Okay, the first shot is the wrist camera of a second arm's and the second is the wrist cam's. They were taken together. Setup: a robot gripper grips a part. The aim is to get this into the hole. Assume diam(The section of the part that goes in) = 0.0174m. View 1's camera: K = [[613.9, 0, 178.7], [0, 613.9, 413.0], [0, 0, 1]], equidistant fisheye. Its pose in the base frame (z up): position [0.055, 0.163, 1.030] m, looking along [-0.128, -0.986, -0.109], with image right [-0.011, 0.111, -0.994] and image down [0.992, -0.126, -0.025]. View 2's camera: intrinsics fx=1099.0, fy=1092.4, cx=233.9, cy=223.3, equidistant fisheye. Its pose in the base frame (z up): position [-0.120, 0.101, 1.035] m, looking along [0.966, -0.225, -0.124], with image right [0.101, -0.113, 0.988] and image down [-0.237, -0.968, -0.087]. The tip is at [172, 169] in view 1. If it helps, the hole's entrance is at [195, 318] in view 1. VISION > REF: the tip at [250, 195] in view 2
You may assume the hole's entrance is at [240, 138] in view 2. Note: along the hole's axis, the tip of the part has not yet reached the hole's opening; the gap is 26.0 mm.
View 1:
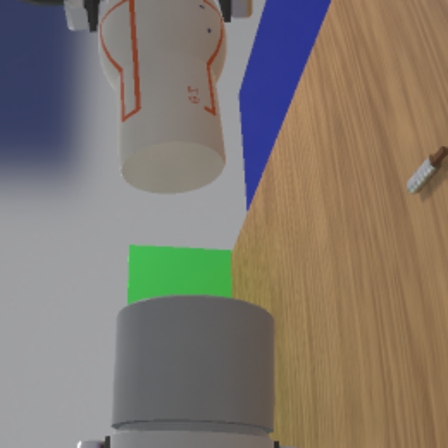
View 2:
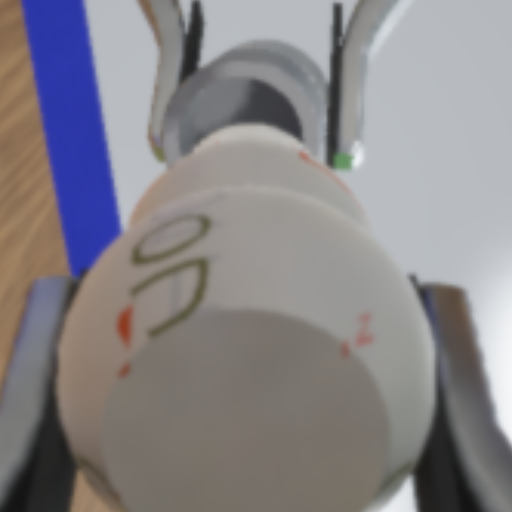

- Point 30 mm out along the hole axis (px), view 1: [200, 142]
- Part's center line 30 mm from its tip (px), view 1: [161, 37]
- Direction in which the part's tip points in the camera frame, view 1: [0.07, 0.99, -0.15]
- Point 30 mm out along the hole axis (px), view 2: [209, 181]
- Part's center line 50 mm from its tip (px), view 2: [247, 353]
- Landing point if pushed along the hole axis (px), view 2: [270, 155]
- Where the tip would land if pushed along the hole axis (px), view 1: [166, 322]
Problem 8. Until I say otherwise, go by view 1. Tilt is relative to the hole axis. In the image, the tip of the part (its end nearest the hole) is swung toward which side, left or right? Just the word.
right
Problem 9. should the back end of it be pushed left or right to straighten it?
right
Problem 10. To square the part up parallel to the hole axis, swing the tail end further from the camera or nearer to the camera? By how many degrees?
Nearer, 1 deg
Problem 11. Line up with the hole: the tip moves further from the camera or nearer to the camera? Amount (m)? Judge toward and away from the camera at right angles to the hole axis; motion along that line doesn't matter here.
Nearer, 0.0024 m
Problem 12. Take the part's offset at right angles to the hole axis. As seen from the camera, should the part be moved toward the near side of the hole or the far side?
near
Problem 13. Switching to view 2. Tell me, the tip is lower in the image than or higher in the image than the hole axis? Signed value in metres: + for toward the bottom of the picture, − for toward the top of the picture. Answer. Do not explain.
+0.0023
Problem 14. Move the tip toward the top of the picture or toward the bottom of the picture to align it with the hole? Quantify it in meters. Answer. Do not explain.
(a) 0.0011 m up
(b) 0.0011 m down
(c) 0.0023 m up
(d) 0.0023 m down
c
